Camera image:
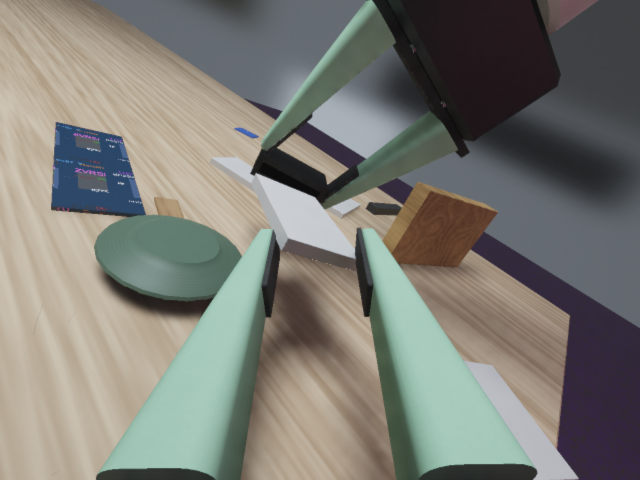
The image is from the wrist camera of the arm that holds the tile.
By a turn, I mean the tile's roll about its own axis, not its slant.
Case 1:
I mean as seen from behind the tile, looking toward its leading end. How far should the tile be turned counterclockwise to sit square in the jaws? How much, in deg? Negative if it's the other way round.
+31

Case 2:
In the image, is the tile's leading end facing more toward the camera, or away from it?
Away

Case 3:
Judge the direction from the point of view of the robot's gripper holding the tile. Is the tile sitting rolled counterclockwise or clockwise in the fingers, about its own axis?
Clockwise
